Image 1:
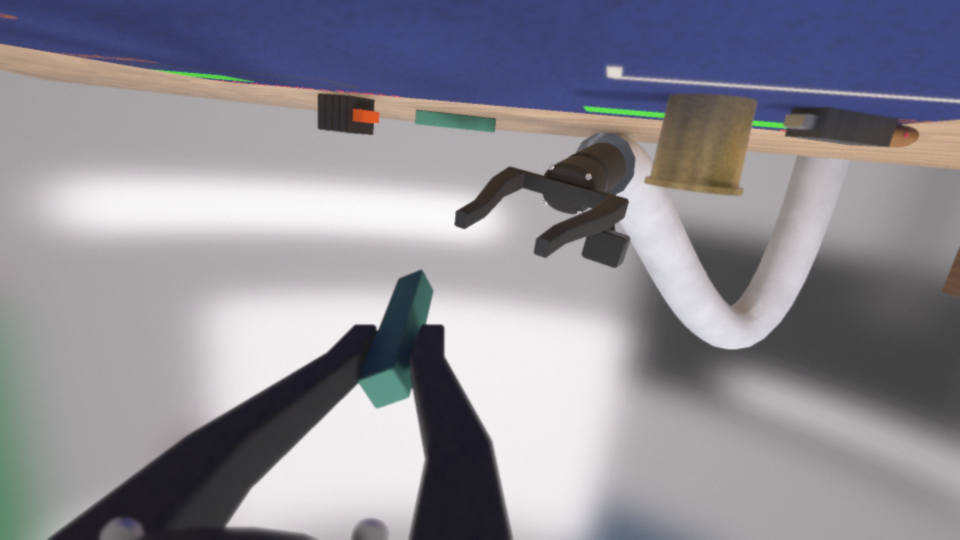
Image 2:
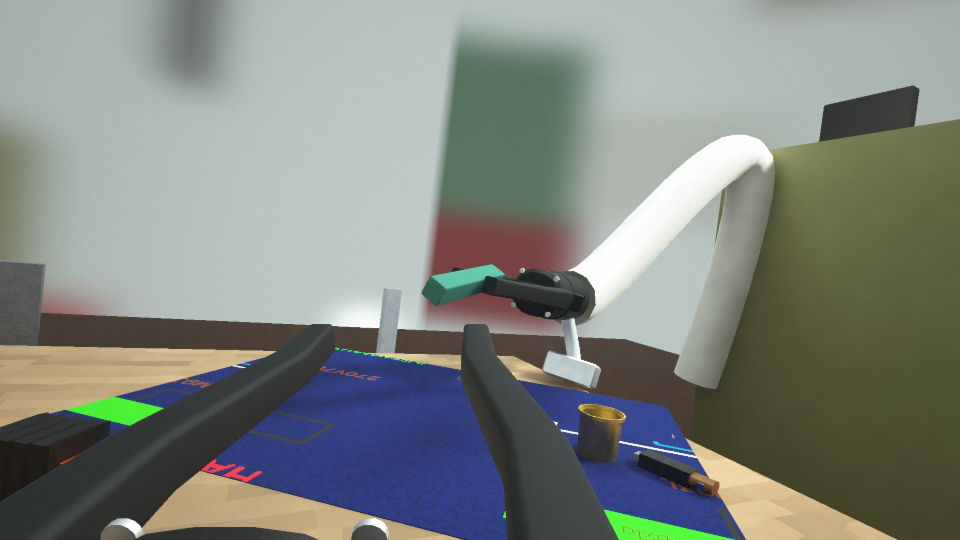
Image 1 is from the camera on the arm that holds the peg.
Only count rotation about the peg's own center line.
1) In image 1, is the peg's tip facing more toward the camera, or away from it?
away
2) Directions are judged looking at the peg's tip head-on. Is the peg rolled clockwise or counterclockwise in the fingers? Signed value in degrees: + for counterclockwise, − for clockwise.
-24
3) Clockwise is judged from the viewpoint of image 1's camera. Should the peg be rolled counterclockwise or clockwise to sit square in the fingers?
clockwise
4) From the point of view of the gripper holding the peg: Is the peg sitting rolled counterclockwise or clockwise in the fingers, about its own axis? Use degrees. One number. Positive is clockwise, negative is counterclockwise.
-24
